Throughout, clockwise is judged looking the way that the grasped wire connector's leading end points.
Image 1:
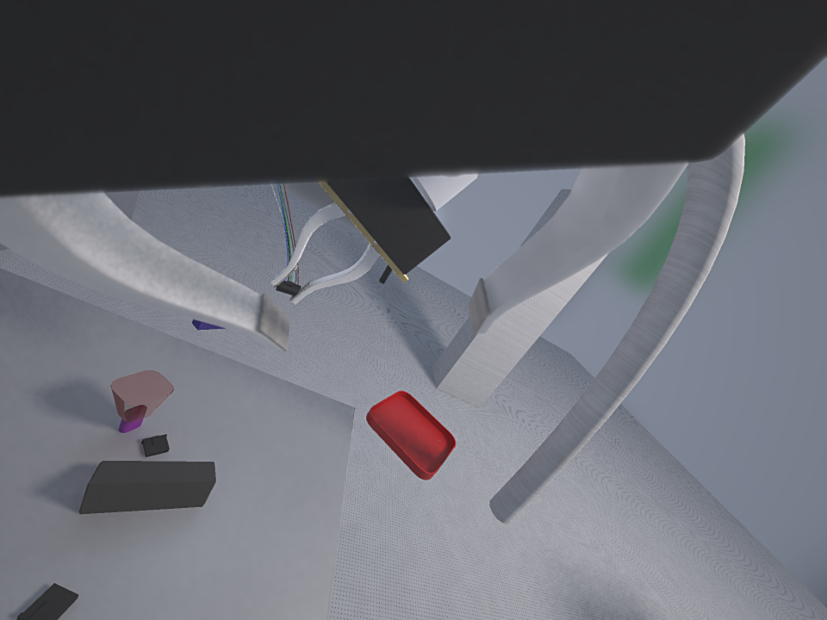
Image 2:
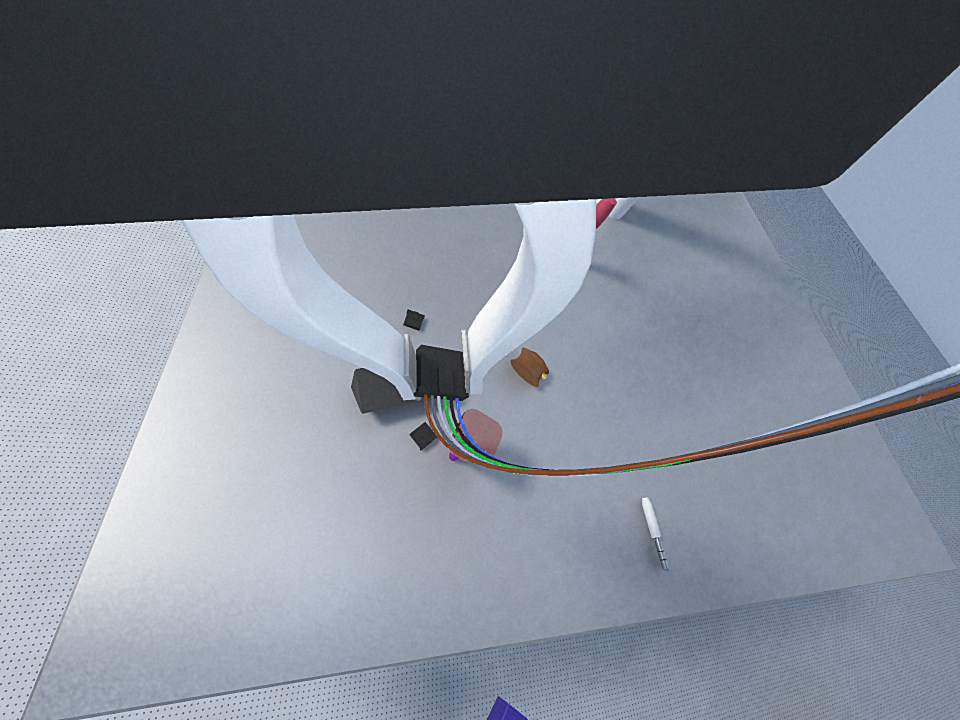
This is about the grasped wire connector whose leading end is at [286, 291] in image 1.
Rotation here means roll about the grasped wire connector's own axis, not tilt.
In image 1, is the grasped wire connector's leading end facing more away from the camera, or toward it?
toward

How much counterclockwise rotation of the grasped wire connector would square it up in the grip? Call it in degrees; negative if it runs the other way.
29.2
